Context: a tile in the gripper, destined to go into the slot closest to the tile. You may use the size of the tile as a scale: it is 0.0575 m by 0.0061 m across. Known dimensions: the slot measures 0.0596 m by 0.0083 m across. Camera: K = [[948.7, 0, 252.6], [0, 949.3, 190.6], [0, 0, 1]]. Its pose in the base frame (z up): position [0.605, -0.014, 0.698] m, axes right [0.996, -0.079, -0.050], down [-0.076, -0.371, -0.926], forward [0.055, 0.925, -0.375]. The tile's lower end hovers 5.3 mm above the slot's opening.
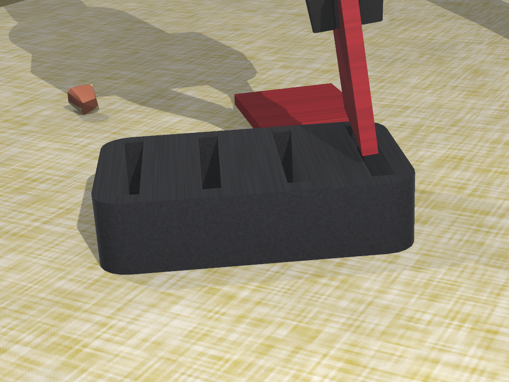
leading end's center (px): [360, 129]
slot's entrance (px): [367, 148]
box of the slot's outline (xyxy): [344, 124, 394, 175]
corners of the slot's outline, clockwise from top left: [344, 126], [363, 124], [394, 174], [372, 175]
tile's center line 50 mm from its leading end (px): [343, 8]
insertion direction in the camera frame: [0.05, 0.93, 0.38]
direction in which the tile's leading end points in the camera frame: [0.17, 0.90, 0.40]
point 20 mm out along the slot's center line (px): [367, 100]
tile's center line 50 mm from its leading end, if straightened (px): [359, 5]
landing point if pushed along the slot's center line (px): [360, 141]

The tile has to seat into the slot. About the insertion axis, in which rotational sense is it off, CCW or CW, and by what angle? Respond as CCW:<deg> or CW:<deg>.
CW:3

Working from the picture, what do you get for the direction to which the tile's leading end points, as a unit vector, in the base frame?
[0.13, 0.02, -0.99]

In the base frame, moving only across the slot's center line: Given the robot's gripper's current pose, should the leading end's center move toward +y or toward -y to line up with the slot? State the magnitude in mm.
-y, 8 mm

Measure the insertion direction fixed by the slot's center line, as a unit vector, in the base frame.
[0.00, 0.00, -1.00]

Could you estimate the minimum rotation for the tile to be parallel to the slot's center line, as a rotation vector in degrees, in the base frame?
[-1, 7, 0]

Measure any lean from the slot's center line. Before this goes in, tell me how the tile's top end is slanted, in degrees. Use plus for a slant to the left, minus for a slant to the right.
+7°

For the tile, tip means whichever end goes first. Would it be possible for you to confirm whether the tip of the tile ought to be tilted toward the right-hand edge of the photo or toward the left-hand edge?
It ought to be tilted toward the left-hand edge.

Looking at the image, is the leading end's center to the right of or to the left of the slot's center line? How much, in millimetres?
left, 3 mm

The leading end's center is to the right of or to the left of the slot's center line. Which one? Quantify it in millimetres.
left, 3 mm

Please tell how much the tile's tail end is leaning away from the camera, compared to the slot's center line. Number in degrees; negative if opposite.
-2

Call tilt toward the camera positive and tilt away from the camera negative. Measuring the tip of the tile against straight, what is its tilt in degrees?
-2°

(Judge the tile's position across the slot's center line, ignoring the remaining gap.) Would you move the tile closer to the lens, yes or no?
Yes
